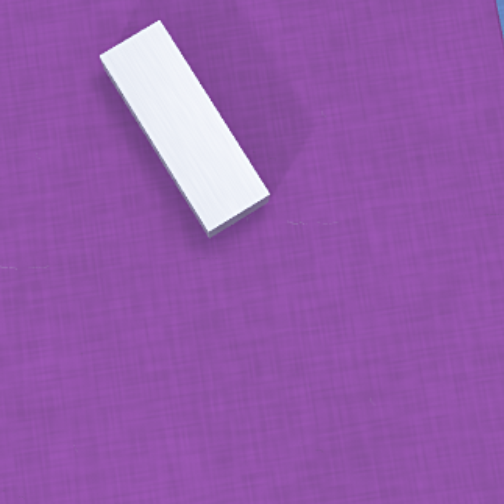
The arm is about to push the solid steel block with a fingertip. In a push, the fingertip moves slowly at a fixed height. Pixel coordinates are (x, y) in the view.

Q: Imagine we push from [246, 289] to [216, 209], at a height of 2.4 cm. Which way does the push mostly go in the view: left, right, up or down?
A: up

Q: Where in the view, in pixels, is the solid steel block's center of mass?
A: [184, 129]

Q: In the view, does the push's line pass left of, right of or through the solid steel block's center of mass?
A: Through it

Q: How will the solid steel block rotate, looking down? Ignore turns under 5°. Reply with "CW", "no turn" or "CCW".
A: no turn
